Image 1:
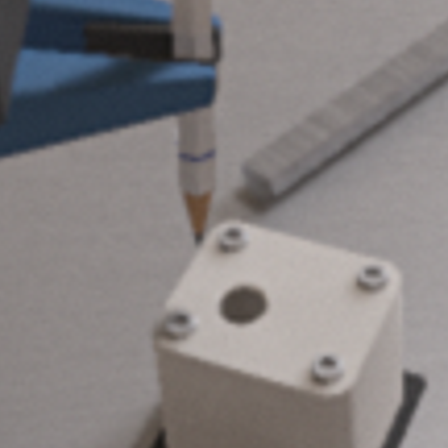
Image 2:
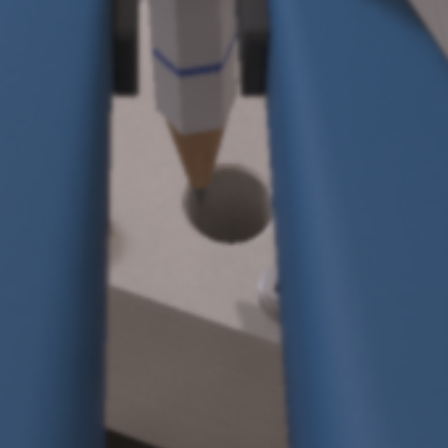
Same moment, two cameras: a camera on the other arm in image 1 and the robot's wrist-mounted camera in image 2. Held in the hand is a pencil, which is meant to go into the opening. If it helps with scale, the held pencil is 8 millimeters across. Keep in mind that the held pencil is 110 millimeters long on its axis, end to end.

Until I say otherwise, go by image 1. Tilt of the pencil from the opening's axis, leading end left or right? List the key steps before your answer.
Leading end at (199, 245)
50 mm back along its center line: (192, 39)
If it were straight, that would be at (177, 47)
The difference has a component of 15.8 px right
At about 5.5 px/mm, that's 15.8 / 5.5 = 2.9 mm
Its rear end leans asin(2.9 / 50) = 3° that way, so its leading end points left
So: Left
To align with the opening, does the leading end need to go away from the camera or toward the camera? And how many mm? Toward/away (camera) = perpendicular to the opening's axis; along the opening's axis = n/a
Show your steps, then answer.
Image 1: leading end at (199, 245), opening at (242, 304)
Image 2: leading end at (200, 202), opening at (230, 203)
Let g be the gap along the axis, d the offset away from image 1's camera, and s the offset to the right in image 1
s ≈ -7.3 mm
In image 1 it looks 12.1 mm out along the axis: 0.68 g + 0.73 d + 0.01 s = 12.1
In image 2 it looks -3.1 mm across the axis (right is positive): -0.97 d - 0.25 s = -3.1
Solving: g = 12.5 mm, d = 5.1 mm
So: Toward, 5.1 mm
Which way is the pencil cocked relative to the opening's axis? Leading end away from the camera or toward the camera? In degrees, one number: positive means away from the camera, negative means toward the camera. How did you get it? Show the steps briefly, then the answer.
Leading end at (199, 245)
50 mm back along its center line: (192, 39)
If it were straight, that would be at (177, 47)
The difference has a component of 7.6 px away from the camera
At about 3.42 px/mm, that's 7.6 / 3.42 = 2.2 mm
Its rear end leans asin(2.2 / 50) = 3° that way, so its leading end points toward the camera
So: -3
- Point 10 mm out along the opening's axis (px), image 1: (238, 268)
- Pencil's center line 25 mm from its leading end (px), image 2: (193, 41)
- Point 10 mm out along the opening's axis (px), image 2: (233, 152)
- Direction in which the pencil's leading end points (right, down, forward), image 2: [0.04, 0.76, 0.65]
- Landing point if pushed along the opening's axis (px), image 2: (197, 266)
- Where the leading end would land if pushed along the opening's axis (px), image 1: (203, 290)
